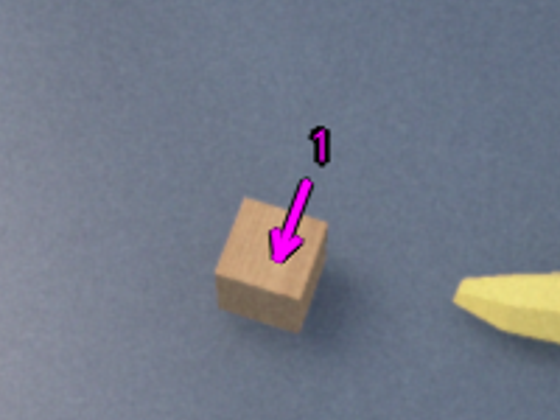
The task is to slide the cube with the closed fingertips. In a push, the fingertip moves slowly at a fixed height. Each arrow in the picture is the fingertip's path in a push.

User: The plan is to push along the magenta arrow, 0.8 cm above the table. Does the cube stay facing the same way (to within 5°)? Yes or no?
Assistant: Yes
